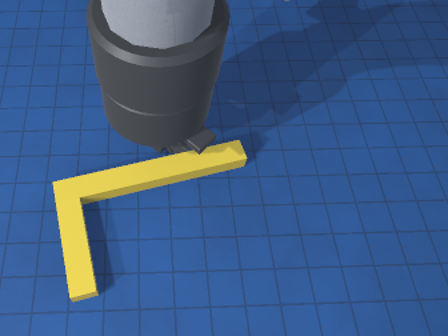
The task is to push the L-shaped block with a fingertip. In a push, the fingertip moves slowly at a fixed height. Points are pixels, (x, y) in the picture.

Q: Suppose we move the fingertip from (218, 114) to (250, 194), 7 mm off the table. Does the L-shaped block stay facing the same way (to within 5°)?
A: No
